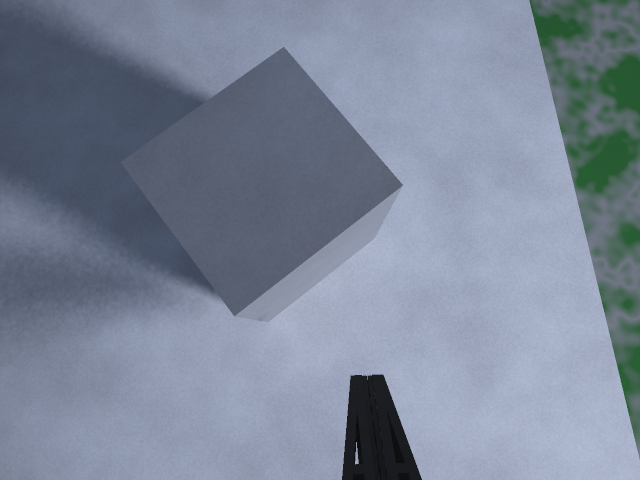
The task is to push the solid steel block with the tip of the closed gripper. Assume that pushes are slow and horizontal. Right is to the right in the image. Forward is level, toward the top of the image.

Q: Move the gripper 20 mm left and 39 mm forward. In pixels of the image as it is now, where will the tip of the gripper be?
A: (296, 250)

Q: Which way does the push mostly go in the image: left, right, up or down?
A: up

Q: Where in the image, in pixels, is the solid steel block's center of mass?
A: (274, 208)

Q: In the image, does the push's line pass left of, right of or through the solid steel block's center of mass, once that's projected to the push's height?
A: Through it

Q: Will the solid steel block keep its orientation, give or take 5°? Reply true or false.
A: true

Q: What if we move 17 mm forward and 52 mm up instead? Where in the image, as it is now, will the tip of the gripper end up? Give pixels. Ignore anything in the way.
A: (391, 321)
